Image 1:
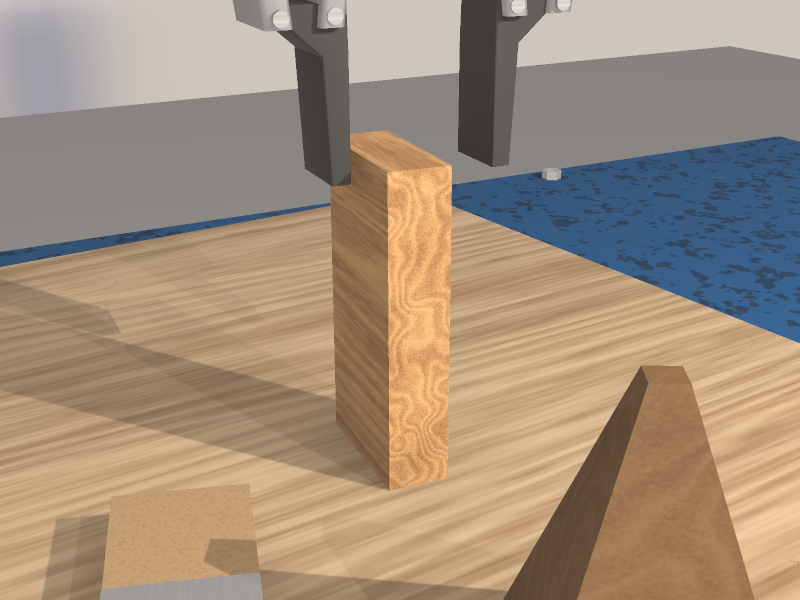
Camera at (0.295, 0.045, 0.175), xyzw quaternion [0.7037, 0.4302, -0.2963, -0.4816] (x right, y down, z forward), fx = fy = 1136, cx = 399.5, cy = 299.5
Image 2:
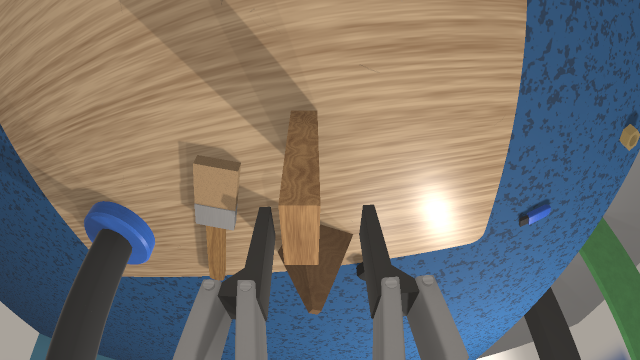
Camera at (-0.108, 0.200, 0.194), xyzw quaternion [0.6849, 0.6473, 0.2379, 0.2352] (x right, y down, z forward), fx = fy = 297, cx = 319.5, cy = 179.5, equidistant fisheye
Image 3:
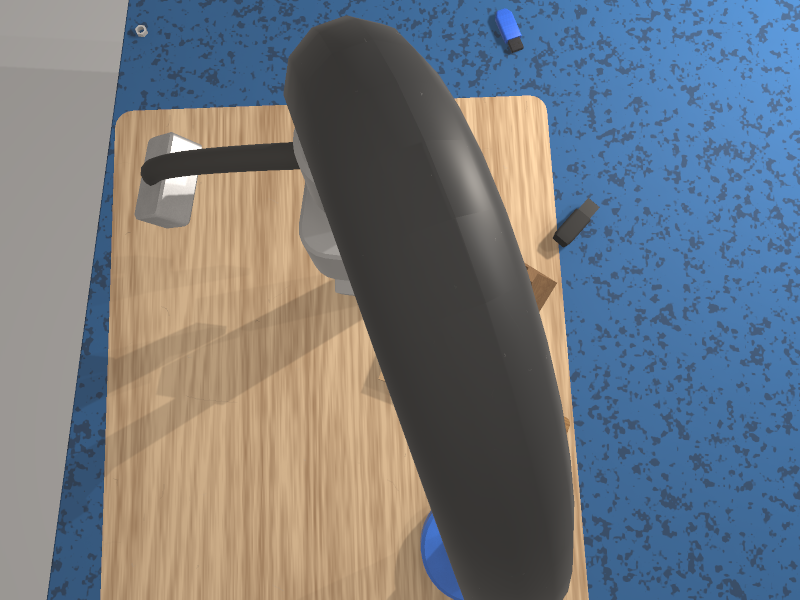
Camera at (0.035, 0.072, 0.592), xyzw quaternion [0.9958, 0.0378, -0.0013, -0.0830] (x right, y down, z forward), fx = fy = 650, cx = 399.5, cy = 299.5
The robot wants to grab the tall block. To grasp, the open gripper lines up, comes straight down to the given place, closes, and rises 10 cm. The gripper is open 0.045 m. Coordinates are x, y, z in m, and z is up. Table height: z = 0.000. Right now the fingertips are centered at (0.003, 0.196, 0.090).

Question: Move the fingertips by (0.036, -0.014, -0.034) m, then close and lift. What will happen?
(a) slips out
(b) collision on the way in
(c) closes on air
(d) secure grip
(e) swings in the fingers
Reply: d

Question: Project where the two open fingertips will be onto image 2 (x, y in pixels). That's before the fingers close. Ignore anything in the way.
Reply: (266, 222) and (332, 221)
